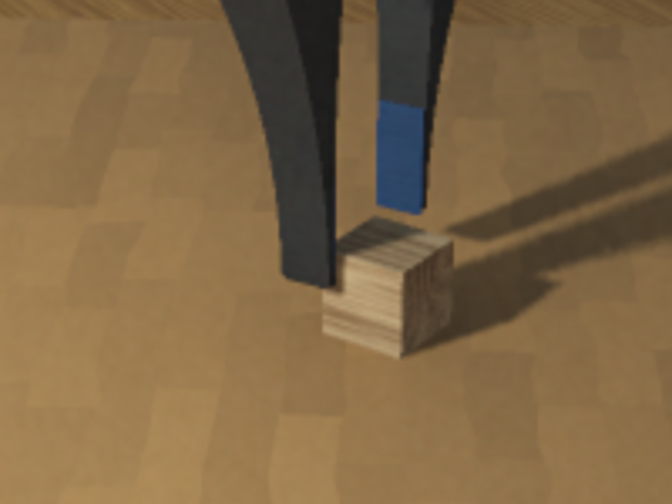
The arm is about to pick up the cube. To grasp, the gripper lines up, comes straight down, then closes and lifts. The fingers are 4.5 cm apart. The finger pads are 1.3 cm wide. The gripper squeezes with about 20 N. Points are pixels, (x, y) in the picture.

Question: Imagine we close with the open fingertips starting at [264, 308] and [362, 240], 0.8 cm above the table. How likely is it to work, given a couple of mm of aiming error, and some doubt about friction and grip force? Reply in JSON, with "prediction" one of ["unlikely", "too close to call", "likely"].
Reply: {"prediction": "unlikely"}
